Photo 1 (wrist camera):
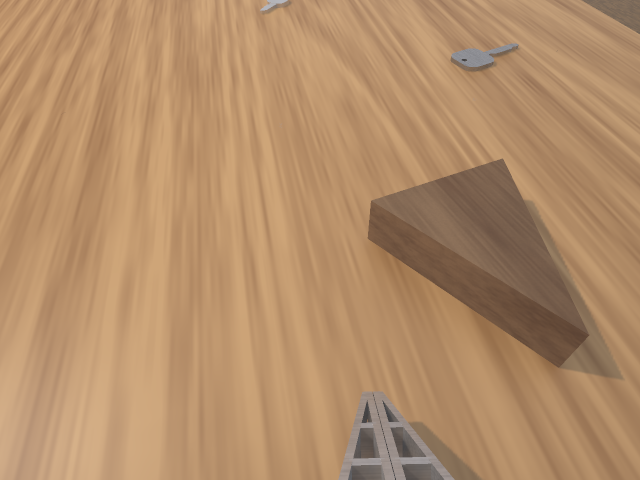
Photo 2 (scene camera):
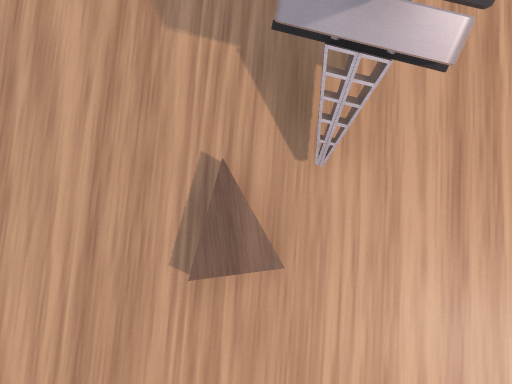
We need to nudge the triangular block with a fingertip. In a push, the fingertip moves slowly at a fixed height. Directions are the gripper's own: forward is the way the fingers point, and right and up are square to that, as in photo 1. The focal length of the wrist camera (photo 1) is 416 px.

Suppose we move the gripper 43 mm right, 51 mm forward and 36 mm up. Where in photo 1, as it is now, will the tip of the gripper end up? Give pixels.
[462, 244]

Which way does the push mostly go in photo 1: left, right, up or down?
up

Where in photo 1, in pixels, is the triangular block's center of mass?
[471, 239]

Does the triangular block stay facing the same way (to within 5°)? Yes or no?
Yes

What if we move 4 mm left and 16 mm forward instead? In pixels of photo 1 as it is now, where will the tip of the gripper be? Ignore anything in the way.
[356, 371]

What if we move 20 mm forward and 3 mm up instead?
[365, 359]
